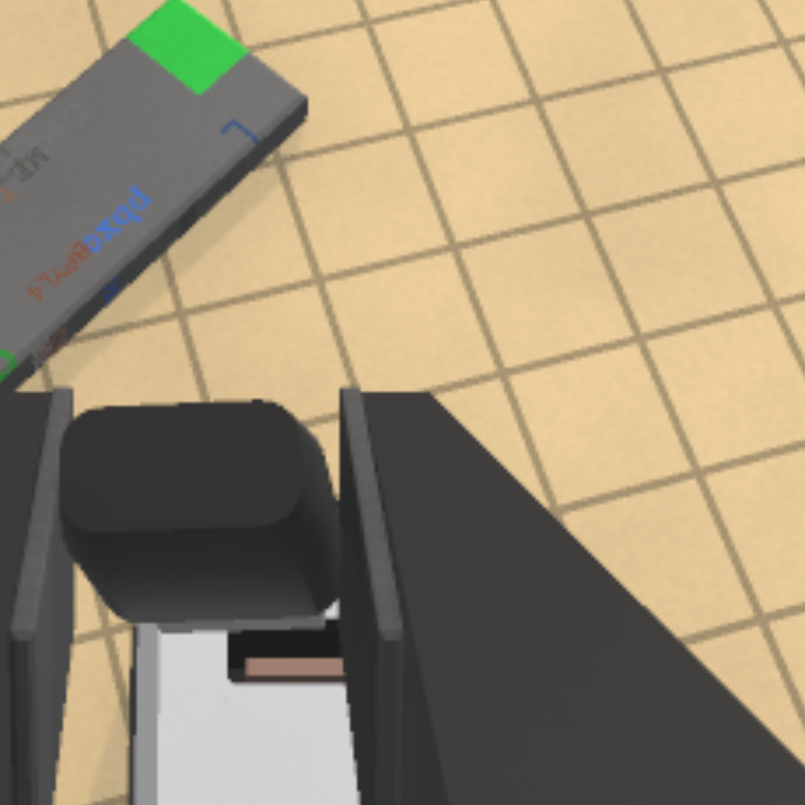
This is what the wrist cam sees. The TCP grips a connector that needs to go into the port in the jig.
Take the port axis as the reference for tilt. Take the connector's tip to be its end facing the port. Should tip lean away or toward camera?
toward
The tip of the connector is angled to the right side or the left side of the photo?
It is angled to the right side.
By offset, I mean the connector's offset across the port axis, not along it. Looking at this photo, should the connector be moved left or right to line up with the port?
It should be moved right.
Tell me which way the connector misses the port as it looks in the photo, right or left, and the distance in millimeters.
Left, 5.2 millimeters
